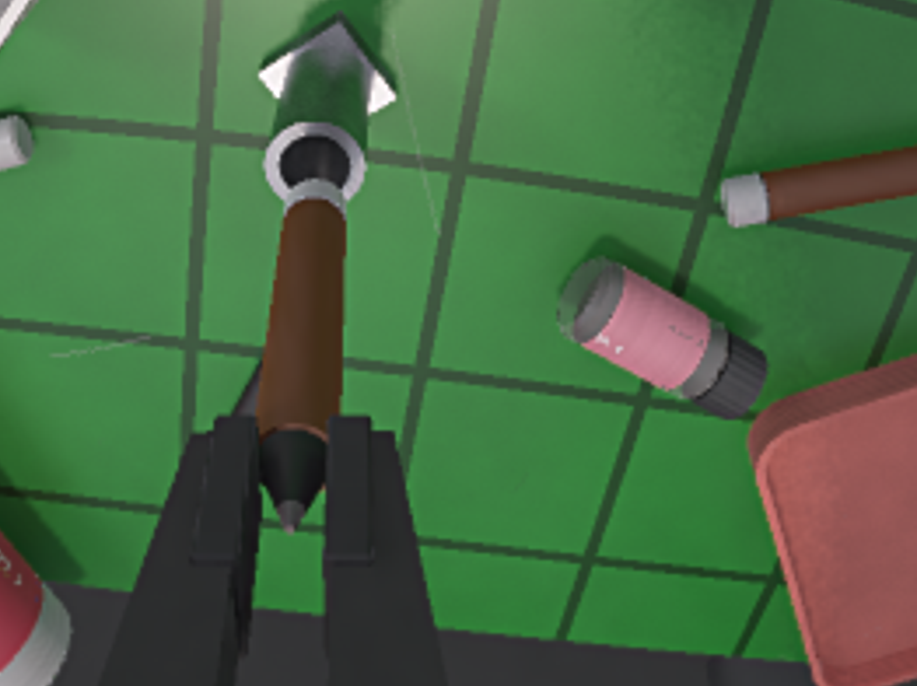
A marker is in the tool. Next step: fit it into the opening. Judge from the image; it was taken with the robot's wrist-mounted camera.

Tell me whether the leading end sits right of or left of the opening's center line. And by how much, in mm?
right, 1 mm
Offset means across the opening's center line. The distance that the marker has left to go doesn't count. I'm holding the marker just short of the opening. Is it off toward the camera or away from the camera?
It's off away from the camera.
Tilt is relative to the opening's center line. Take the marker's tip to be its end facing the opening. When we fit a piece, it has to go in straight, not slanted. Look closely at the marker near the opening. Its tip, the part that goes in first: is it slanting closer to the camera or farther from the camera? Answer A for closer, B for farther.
B
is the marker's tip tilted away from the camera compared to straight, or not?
yes
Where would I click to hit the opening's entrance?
[314, 166]
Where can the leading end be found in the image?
[315, 206]
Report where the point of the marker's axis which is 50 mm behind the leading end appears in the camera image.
[305, 333]
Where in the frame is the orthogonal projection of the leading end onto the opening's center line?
[311, 189]
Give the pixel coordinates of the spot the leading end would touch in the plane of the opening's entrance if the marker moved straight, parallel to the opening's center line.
[319, 183]
